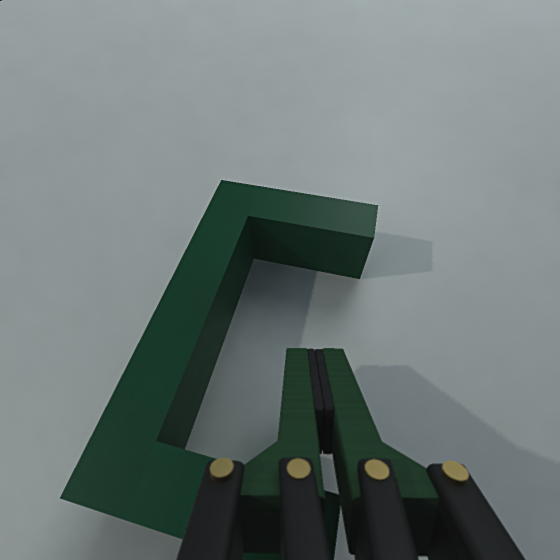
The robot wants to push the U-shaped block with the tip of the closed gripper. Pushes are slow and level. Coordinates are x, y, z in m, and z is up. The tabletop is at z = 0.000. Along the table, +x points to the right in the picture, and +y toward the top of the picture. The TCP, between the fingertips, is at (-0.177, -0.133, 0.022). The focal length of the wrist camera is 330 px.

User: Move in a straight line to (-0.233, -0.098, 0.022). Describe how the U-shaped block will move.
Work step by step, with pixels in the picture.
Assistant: The push goes from (314, 367) to (175, 286).
In the picture, it goes mostly left.
The center of mass is at (235, 328). Projected to the push's height, it's at (233, 321).
The push's line passes through the center of mass.
Pushing left, through the center of mass, slides it with almost no turn.
Answer: It slides along with almost no turn.

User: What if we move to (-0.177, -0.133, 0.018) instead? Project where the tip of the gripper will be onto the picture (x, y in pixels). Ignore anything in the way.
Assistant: (313, 371)

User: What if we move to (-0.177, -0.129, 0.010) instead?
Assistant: (311, 365)
